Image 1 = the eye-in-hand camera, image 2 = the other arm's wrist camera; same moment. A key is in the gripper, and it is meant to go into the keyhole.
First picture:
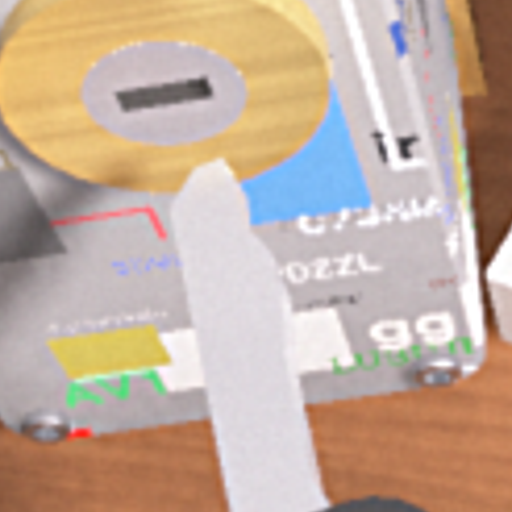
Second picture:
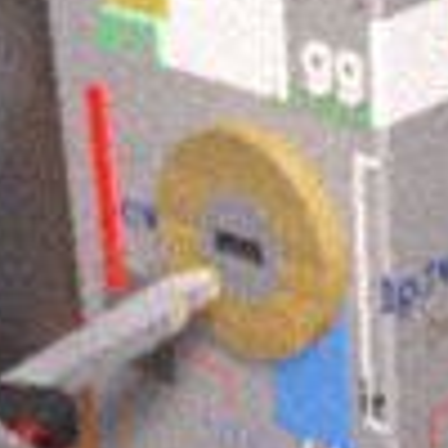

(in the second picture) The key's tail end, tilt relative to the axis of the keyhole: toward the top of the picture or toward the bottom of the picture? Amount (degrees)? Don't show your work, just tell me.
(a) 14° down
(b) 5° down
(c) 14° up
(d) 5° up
b
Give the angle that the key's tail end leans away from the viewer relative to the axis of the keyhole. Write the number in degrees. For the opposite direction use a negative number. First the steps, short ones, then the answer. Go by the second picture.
If it were straight, the key would be seen about 52° from end-on
It's seen about 43° from end-on
Its tail end leans 52 - 43 = 9° toward the viewer, so its tip points away from the viewer
=> -9
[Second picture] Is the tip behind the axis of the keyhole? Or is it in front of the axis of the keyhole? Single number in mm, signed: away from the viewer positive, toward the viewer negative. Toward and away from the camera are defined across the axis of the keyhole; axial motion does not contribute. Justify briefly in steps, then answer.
The second picture: tip at (209, 281), keyhole at (238, 246)
The first picture: tip at (214, 172), keyhole at (164, 94)
Let g be the gap along the axis, d the offset away from the second picture's camera, and s the offset downward in the second picture
s ≈ 2.1 mm
In the second picture it looks 4.7 mm out along the axis: 0.77 g + 0.63 d = 4.7
In the first picture it looks 4.1 mm across the axis (right is positive): -0.67 d + 0.74 s = 4.1
Solving: g = 9.2 mm, d = -3.8 mm
=> -3.8
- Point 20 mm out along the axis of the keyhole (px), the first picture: (161, 293)
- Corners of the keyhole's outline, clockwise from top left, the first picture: (113, 91), (206, 76), (215, 97), (123, 112)
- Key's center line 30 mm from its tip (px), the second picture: (45, 384)
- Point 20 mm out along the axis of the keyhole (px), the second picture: (113, 305)
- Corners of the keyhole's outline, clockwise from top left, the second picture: (213, 227), (262, 244), (264, 266), (215, 249)
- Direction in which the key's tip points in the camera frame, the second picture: [0.53, -0.47, 0.70]
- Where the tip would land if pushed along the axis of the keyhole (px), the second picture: (265, 254)
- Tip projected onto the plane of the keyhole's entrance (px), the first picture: (214, 85)
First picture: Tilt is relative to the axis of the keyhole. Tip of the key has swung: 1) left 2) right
1
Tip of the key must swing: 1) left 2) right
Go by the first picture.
2
